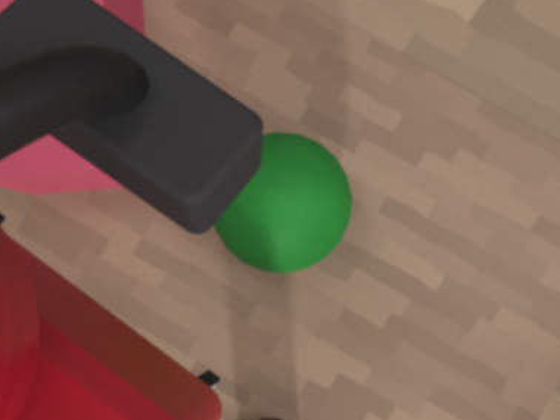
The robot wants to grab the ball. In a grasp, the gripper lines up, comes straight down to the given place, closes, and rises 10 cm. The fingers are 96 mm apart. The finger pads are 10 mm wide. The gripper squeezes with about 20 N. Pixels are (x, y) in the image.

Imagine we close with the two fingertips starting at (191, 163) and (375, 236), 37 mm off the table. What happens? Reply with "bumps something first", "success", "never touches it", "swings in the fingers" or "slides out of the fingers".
success
